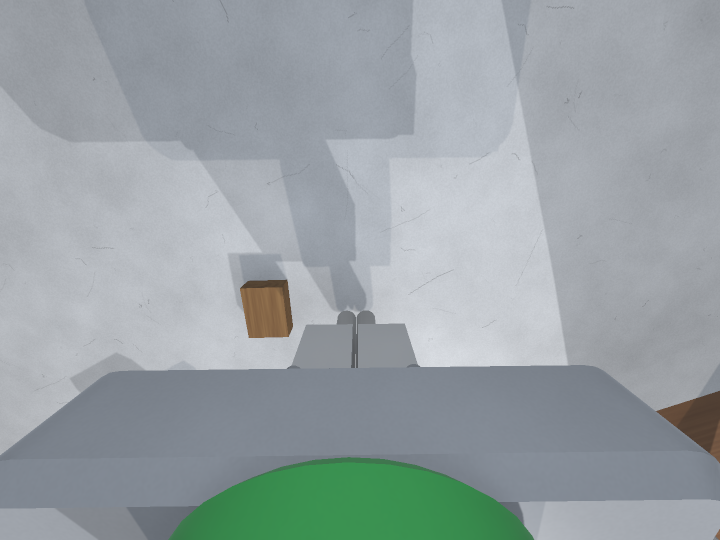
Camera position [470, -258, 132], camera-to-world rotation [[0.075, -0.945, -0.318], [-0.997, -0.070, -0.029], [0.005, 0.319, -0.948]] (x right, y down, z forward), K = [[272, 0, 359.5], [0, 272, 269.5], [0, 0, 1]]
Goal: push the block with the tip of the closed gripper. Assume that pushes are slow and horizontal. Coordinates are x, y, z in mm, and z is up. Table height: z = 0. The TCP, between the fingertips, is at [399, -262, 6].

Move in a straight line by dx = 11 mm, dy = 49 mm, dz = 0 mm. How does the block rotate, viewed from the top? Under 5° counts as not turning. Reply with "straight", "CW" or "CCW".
CCW
